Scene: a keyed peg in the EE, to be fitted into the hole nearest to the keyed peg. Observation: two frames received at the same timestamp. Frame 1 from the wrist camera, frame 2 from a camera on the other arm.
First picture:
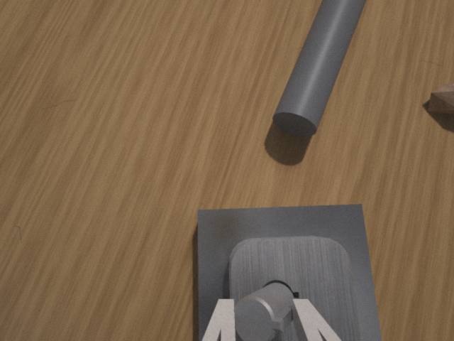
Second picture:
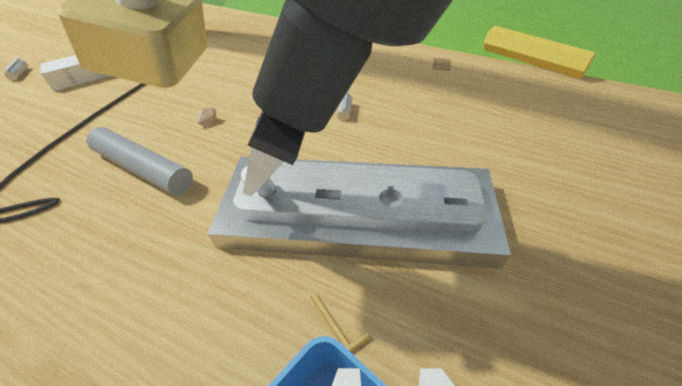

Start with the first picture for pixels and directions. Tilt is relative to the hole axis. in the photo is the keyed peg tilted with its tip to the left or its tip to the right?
right

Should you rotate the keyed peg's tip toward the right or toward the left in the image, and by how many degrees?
Toward the left, 25°

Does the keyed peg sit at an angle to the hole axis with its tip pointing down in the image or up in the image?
Down

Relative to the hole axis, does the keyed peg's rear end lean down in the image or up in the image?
Up
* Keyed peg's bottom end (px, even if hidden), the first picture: (278, 300)
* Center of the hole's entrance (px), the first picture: (276, 298)
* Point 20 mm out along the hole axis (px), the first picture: (290, 318)
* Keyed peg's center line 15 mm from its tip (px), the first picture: (266, 310)
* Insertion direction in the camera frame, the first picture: [0.00, 0.21, 0.98]
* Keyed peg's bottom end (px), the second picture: (266, 188)
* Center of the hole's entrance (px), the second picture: (267, 190)
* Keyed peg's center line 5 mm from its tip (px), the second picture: (264, 185)
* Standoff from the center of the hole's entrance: 2.4 mm
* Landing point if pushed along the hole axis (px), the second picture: (267, 190)
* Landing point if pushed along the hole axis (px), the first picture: (277, 298)

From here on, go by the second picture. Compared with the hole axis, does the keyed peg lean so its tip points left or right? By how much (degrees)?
Right, 15°

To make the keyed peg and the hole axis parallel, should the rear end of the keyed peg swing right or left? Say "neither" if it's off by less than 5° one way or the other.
Right
